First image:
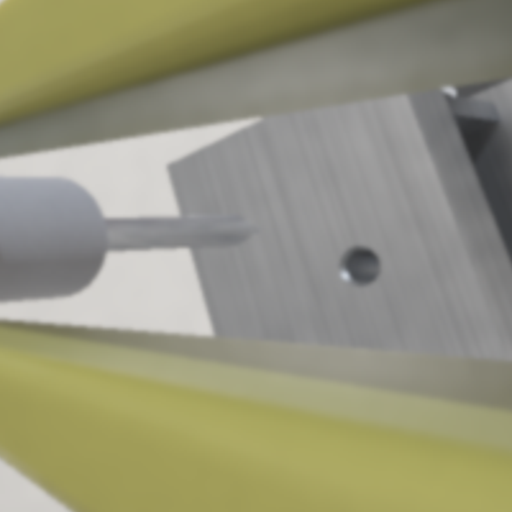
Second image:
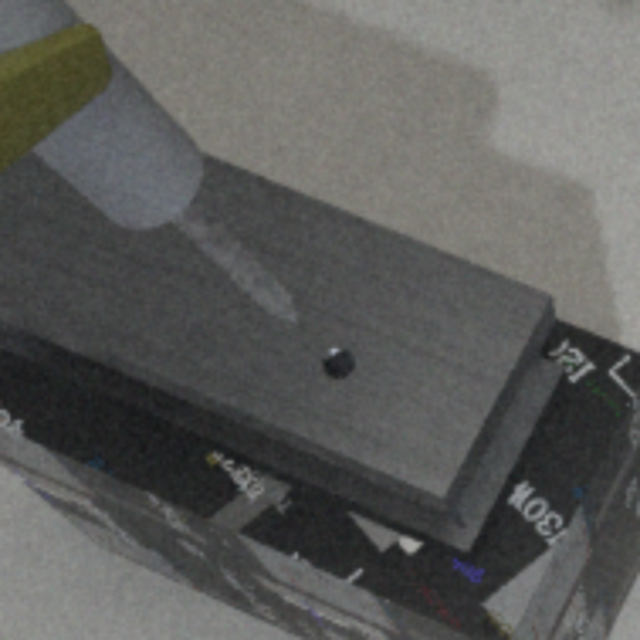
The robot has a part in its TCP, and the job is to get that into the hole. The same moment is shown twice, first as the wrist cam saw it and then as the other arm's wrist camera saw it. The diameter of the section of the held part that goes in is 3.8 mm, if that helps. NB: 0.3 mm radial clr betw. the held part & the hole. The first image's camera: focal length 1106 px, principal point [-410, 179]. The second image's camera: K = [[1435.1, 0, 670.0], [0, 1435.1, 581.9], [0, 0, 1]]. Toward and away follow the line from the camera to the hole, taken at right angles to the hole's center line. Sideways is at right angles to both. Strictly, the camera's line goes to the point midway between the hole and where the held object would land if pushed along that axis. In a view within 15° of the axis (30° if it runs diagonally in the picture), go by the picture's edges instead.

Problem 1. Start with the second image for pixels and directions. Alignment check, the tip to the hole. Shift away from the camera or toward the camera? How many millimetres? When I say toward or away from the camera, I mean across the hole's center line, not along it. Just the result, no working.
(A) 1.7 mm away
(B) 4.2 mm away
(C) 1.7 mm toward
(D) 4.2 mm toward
B
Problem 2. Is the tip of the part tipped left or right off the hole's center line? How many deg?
Right, 10°
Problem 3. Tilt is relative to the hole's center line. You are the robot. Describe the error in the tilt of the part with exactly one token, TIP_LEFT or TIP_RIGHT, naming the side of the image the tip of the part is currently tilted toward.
TIP_RIGHT
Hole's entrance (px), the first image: [359, 266]
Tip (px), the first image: [258, 229]
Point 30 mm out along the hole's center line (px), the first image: [190, 252]
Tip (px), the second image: [295, 320]
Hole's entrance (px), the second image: [338, 363]
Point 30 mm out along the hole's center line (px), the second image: [286, 262]
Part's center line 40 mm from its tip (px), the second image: [139, 166]
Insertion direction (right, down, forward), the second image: [0.01, 0.30, 0.95]
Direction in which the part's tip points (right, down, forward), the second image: [0.18, 0.25, 0.95]
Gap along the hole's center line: 23.2 mm
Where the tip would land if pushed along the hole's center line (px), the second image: [335, 393]
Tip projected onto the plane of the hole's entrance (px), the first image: [388, 241]
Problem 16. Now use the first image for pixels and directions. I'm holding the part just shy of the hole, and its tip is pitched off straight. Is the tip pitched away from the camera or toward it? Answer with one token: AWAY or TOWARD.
AWAY
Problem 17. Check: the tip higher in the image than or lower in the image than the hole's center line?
Higher
